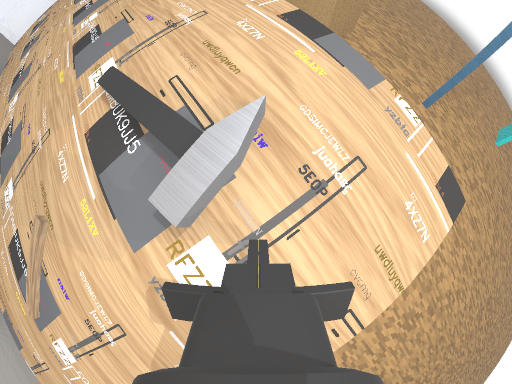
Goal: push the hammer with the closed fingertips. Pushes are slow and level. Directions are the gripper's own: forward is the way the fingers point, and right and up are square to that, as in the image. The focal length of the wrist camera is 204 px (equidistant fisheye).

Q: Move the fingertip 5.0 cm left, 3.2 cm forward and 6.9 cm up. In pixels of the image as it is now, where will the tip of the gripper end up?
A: [192, 143]

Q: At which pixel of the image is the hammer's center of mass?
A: [200, 160]

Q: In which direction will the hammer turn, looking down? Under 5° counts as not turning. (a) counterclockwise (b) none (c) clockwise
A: b

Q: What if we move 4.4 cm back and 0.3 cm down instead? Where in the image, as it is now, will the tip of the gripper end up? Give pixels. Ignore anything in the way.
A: [258, 294]
